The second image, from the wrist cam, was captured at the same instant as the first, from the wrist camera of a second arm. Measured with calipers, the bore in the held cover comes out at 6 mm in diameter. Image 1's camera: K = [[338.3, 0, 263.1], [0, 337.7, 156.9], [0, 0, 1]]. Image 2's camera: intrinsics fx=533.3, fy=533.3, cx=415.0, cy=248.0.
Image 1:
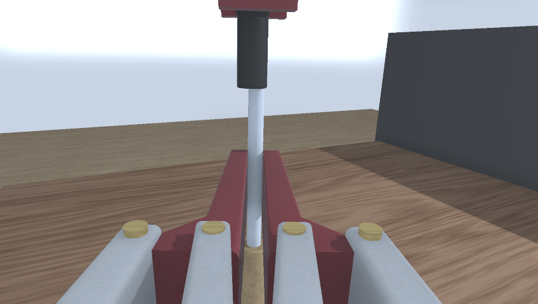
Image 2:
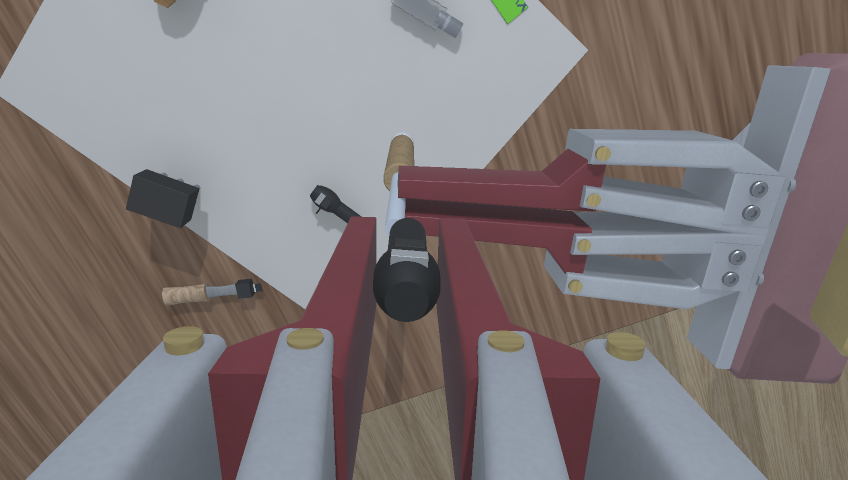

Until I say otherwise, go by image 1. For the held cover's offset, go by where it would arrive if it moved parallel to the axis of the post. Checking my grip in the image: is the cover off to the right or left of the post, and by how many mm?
Left, 1.6 mm
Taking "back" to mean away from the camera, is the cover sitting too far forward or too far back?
too far forward
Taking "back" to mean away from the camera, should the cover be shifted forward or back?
back
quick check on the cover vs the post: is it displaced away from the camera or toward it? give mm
toward the camera, 3.8 mm
